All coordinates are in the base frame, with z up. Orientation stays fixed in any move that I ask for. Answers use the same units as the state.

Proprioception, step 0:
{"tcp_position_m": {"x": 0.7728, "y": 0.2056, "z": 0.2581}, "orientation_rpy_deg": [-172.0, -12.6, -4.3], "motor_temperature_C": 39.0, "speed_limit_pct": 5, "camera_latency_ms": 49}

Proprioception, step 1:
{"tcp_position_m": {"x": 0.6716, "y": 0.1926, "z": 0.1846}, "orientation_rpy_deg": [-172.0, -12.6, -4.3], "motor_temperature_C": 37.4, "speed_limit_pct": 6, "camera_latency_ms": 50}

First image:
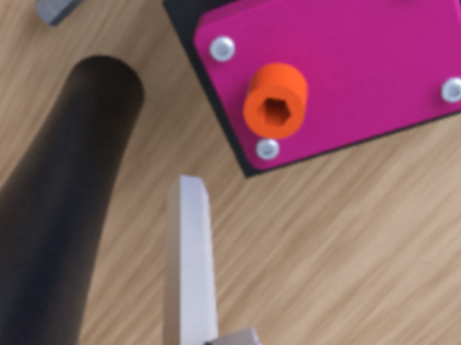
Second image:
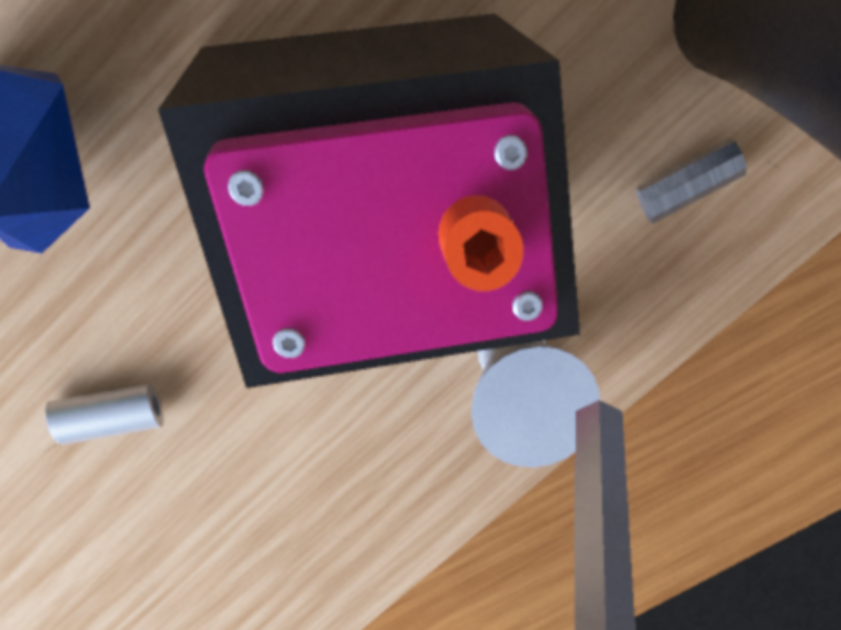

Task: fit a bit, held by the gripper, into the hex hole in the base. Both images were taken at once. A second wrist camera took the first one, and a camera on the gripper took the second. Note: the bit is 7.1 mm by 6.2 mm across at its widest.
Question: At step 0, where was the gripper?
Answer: {"x": 0.7728, "y": 0.2056, "z": 0.2581}
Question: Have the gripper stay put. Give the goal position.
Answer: {"x": 0.6716, "y": 0.1926, "z": 0.1846}
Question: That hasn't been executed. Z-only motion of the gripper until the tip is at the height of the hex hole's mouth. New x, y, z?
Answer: {"x": 0.6716, "y": 0.1926, "z": 0.1436}
